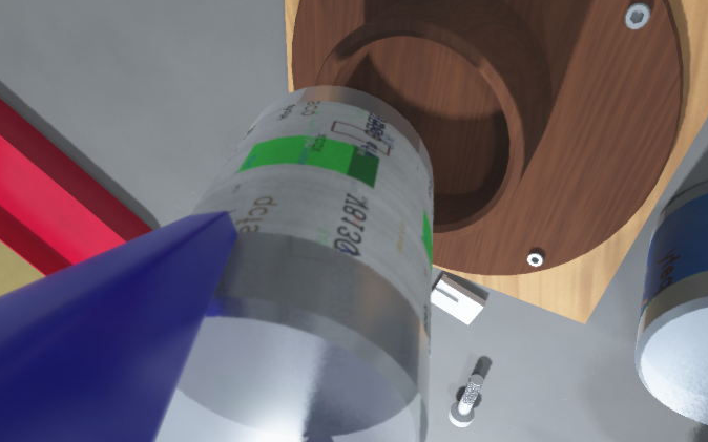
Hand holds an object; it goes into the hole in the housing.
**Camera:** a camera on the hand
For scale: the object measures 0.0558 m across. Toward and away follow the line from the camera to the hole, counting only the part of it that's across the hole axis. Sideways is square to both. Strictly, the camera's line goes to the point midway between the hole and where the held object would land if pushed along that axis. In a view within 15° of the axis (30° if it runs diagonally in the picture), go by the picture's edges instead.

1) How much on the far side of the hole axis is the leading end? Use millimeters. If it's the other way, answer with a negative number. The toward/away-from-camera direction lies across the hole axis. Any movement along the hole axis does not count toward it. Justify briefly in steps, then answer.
Leading end at (338, 180), hole at (410, 144)
Gap along the axis ≈ 24.1 mm
Pushed straight in, it lands at (374, 144)
Its miss has a component of 26.1 px to the far side
Scale that way ≈ 2.58 px/mm
Offset = 26.1 / 2.58 = 10.1 mm
Answer: 10.1
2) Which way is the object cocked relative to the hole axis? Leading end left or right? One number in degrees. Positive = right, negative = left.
-14
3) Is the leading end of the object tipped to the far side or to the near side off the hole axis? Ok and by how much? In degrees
Far side, 15 deg
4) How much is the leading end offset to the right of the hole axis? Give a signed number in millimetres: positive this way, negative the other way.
-8.5
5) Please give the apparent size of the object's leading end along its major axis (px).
180 px
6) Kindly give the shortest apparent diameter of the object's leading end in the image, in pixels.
156 px
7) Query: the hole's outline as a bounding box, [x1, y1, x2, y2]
[325, 39, 507, 228]
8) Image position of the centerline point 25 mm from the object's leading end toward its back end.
(324, 227)
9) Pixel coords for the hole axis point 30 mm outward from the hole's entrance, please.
(369, 192)
